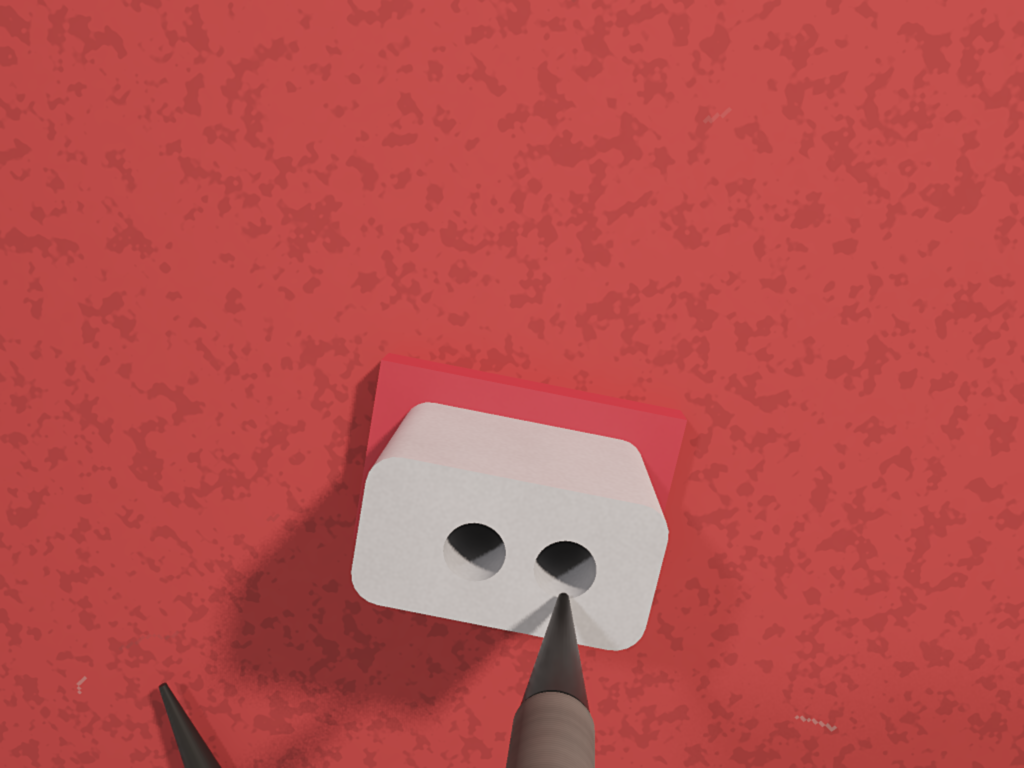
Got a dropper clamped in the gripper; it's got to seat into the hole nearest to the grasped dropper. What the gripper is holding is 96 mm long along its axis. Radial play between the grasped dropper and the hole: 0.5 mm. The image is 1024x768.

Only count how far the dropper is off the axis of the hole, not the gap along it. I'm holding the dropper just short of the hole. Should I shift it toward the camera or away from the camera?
I should shift it toward the camera.
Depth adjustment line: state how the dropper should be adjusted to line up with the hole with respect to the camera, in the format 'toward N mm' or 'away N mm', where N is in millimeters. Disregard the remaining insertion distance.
toward 4 mm
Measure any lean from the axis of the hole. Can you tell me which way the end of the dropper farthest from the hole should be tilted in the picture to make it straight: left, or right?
Right
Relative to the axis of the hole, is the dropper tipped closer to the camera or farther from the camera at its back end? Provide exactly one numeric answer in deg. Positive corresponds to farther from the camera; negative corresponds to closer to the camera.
-1
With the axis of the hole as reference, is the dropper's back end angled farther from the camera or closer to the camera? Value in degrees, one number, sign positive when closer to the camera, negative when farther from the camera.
1
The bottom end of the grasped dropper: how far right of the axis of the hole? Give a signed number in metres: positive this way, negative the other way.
0.000
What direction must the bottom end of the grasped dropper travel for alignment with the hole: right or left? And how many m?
0.000 m
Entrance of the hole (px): (565, 570)
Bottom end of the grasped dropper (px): (563, 597)
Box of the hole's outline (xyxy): [533, 540, 596, 598]
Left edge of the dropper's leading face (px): (557, 597)
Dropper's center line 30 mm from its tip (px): (555, 708)
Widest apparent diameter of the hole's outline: 63 px
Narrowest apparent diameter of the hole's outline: 58 px
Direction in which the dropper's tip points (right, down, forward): [0.10, -0.21, 0.97]
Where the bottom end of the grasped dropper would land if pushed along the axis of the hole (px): (563, 594)
